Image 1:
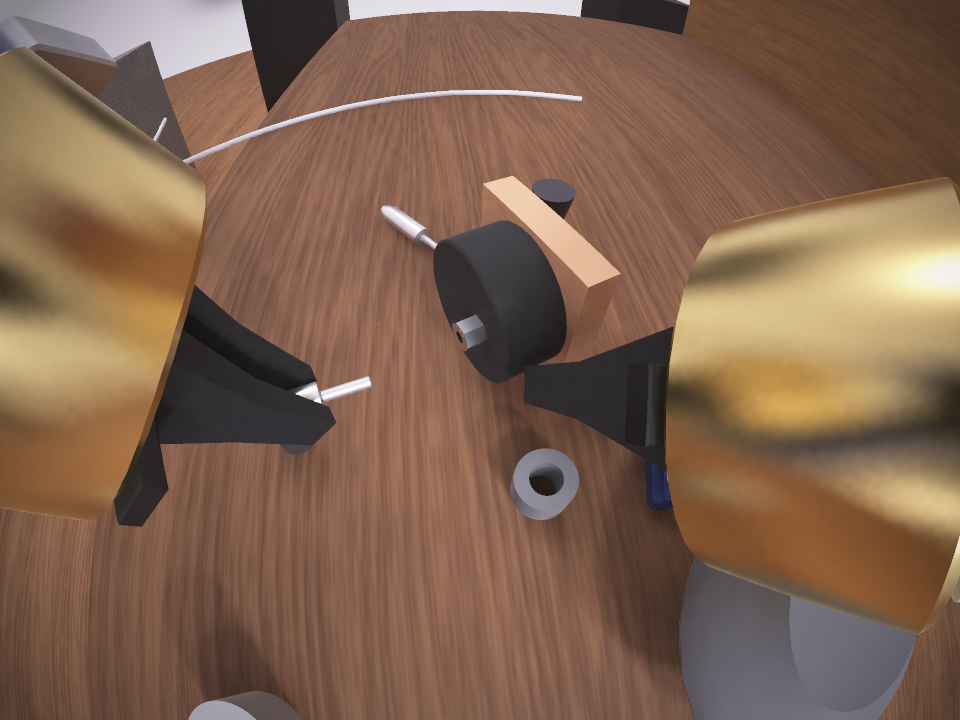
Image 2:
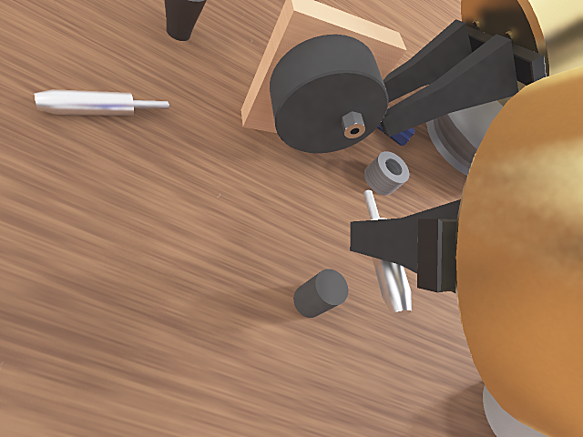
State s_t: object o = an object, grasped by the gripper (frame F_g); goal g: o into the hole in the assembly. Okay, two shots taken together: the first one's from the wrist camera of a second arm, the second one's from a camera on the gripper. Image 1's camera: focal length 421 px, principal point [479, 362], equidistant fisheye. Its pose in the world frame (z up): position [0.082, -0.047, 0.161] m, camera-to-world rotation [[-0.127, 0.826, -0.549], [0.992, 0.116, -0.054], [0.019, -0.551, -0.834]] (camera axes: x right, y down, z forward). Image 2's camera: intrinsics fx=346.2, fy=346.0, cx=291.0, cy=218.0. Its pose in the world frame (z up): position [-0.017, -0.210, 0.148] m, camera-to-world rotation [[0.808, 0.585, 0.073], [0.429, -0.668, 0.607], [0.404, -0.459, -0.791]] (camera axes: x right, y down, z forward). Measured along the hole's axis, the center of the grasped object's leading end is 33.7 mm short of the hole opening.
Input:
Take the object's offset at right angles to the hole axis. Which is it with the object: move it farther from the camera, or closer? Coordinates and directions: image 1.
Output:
Move it closer to the camera, 2.5 mm.
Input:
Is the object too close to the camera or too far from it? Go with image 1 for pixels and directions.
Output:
Too far
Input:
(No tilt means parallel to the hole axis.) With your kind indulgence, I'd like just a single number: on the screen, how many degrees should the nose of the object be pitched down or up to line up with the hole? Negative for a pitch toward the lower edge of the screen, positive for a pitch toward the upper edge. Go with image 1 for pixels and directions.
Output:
+7°
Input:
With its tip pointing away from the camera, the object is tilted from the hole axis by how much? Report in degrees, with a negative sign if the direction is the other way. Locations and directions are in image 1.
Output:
2
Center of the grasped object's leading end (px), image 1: [371, 381]
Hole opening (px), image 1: [459, 337]
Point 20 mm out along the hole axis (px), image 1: [407, 360]
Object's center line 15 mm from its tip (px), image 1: [329, 394]
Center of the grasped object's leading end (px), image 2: [367, 191]
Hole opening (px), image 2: [354, 131]
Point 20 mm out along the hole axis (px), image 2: [364, 164]
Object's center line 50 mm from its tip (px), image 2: [396, 295]
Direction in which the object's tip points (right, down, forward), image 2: [-0.10, -0.83, 0.55]
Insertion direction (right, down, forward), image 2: [-0.14, -0.89, 0.44]
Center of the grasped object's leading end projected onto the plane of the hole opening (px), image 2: [351, 134]
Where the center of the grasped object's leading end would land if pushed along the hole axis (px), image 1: [459, 341]
